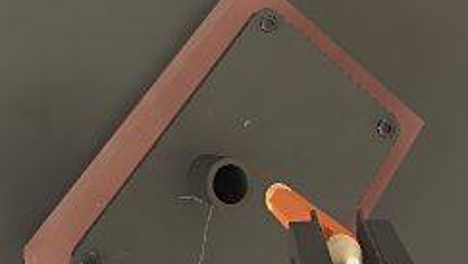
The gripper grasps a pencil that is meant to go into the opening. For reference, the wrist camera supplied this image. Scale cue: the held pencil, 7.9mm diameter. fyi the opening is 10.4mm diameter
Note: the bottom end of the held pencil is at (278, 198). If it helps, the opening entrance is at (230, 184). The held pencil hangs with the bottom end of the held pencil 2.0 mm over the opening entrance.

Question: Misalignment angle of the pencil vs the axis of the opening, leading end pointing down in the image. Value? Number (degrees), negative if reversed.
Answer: -3
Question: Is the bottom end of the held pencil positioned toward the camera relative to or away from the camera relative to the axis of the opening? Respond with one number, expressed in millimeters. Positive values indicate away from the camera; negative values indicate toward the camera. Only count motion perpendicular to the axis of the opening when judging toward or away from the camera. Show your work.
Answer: Leading end at (278, 198), opening at (230, 184)
Gap along the axis ≈ 2.0 mm
Pushed straight in, it lands at (276, 197)
Its miss has a component of 48.5 px away from the camera
Scale that way ≈ 3.42 px/mm
Offset = 48.5 / 3.42 = 14.2 mm
=> 14.2
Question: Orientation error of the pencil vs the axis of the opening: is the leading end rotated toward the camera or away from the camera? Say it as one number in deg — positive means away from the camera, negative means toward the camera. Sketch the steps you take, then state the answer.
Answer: If it were straight, the pencil would be seen about 18° from end-on
It's seen about 8° from end-on
Its rear end leans 18 - 8 = 10° toward the camera, so its leading end points away from the camera
=> 10
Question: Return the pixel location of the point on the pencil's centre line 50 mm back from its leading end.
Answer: (303, 220)
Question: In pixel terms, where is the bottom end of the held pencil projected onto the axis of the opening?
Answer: (232, 184)
